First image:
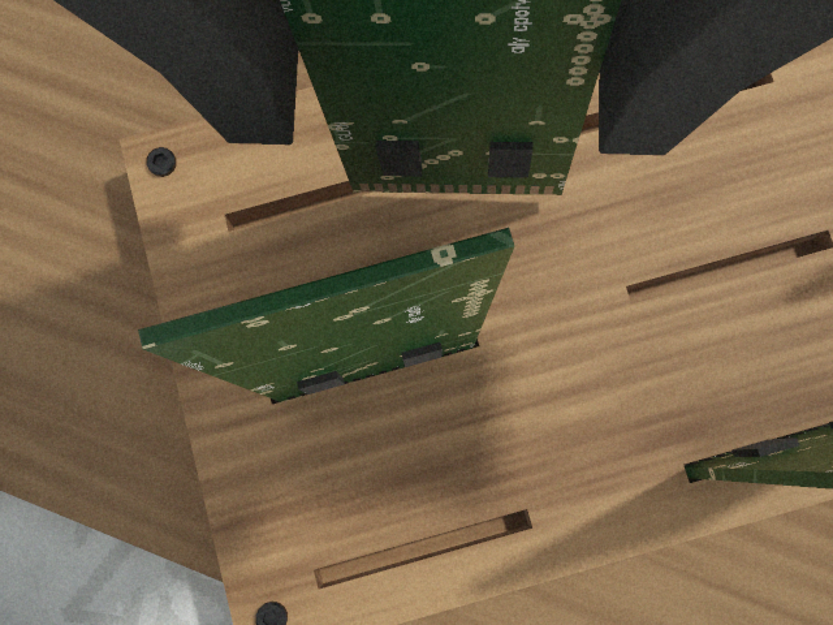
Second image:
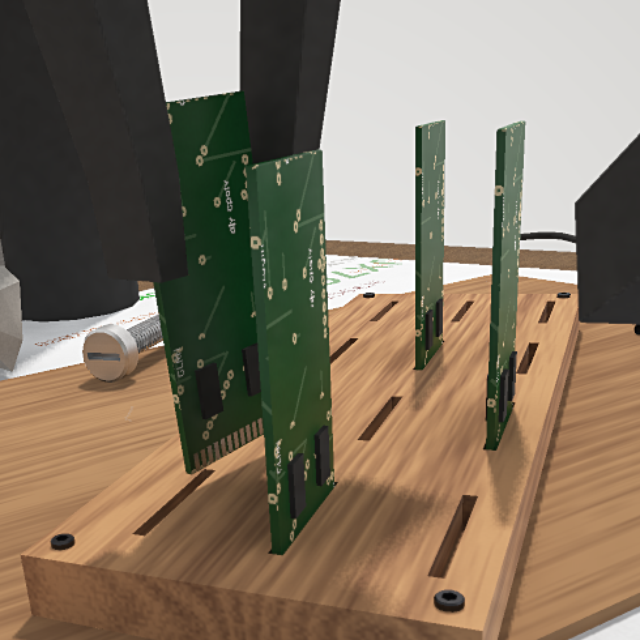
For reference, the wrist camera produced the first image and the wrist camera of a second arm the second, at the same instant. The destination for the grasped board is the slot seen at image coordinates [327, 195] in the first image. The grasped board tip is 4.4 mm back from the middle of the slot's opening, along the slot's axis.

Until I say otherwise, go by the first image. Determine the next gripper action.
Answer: Swing the grasped board's top 2 degrees right and 3 degrees toward the camera, pivoting on its lower end. Twist it 18 degrees counterclockwise, as seen from its top. Move the grasped board 19.0 mm left and 3.0 mm away from the camera. Then slide it straight in.
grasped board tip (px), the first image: x=456, y=188
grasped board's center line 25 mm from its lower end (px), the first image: x=453, y=118
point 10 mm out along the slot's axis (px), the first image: x=319, y=175
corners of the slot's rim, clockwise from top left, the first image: x=224, y=214, x=424, y=159, x=429, y=176, x=228, y=231
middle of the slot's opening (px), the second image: x=177, y=499
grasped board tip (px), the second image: x=237, y=447
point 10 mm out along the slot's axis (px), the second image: x=171, y=452
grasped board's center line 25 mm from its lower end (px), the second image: x=221, y=331
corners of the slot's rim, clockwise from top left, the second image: x=131, y=534, x=204, y=469, x=216, y=470, x=144, y=536
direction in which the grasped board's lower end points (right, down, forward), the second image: [0.15, 0.92, 0.37]
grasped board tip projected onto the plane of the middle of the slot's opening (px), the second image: x=239, y=466
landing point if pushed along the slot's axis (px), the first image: x=455, y=197
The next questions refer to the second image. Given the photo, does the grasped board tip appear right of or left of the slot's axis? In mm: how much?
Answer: 13.3 mm right
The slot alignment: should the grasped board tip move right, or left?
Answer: left
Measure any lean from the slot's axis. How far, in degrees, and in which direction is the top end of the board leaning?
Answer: 3° to the left
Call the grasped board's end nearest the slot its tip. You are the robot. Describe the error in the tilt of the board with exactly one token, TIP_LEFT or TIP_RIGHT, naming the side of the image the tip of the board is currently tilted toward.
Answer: TIP_RIGHT
